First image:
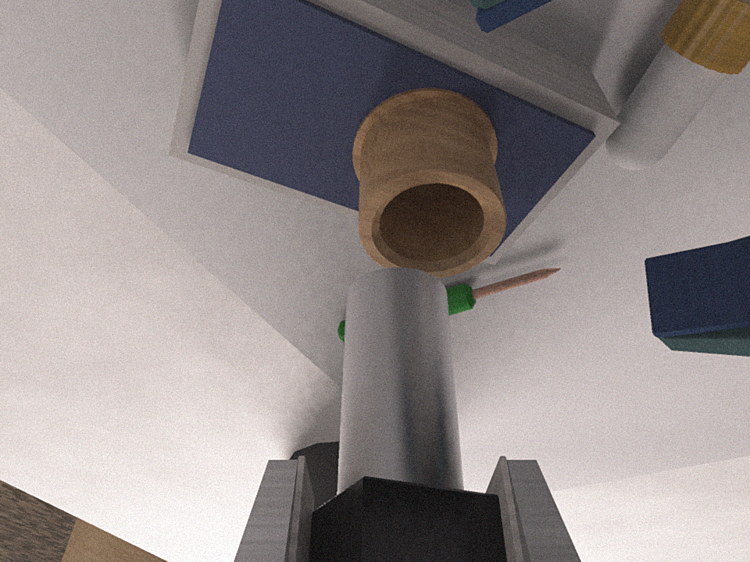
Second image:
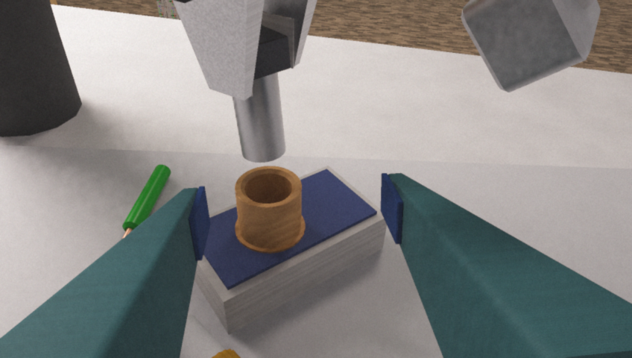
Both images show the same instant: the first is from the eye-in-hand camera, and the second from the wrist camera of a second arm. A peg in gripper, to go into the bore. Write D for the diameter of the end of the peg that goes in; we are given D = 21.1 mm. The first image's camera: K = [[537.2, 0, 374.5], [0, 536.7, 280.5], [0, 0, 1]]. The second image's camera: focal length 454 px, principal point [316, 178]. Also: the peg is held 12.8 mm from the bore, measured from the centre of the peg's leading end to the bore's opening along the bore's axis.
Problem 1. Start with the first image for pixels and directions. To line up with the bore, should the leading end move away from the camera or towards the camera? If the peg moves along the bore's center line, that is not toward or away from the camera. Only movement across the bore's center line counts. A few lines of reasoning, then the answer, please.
The first image: leading end at [396, 297], bore at [432, 230]
The second image: leading end at [263, 150], bore at [268, 185]
Let g be the gap along the axis, d the offset away from the first image's camera, and s the offset to the right in the first image
s ≈ -8.5 mm
In the first image it looks 13.2 mm out along the axis: 0.68 g + 0.73 d + 0.04 s = 13.2
In the second image it looks -1.3 mm across the axis (right is positive): -0.86 d - 0.51 s = -1.3
Solving: g = 12.9 mm, d = 6.6 mm
Answer: Towards
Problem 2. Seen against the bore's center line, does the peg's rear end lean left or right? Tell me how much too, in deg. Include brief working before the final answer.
Leading end at [396, 297]
30 mm back along its center line: [399, 437]
If it were straight, that would be at [401, 430]
The difference has a component of 3.0 px left
At about 5.7 px/mm, that's 3.0 / 5.7 = 0.5 mm
Its rear end leans asin(0.5 / 30) = 1° that way, so its leading end points right
Answer: 1° left
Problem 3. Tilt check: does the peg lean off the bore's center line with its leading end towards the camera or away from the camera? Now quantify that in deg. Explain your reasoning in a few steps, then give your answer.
Leading end at [396, 297]
30 mm back along its center line: [399, 437]
If it were straight, that would be at [401, 430]
The difference has a component of 7.7 px away from the camera
At about 2.63 px/mm, that's 7.7 / 2.63 = 2.9 mm
Its rear end leans asin(2.9 / 30) = 6° that way, so its leading end points towards the camera
Answer: 6° towards
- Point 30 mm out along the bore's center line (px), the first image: [444, 344]
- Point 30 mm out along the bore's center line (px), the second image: [265, 132]
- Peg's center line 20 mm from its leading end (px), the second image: [258, 113]
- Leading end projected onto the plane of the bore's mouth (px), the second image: [265, 171]
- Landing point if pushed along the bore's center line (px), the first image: [395, 254]
